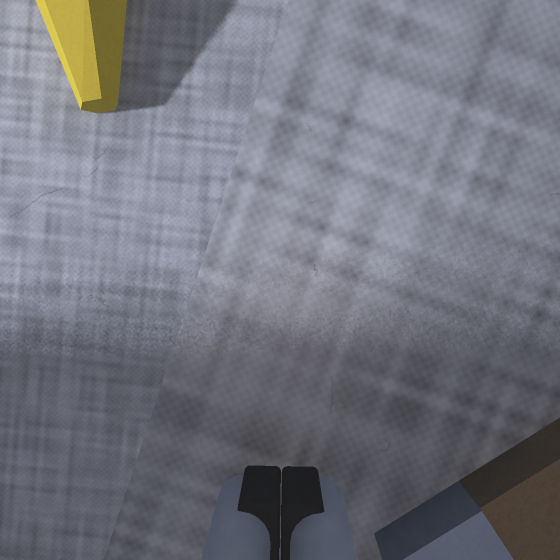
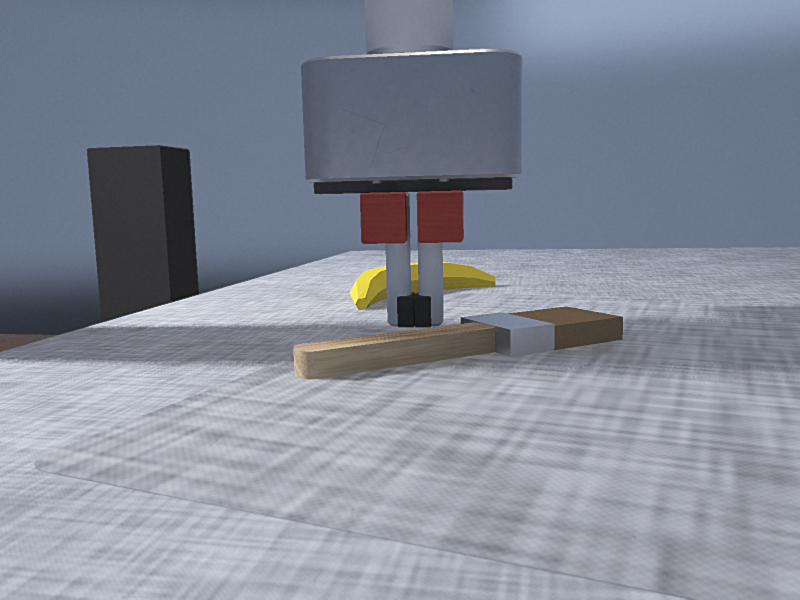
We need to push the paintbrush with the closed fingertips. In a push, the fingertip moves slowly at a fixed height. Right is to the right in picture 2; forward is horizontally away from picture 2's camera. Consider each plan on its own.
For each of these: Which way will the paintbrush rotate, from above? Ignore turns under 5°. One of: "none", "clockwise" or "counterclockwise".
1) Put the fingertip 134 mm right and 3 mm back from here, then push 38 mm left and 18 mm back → none
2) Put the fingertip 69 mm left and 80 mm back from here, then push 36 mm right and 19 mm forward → none
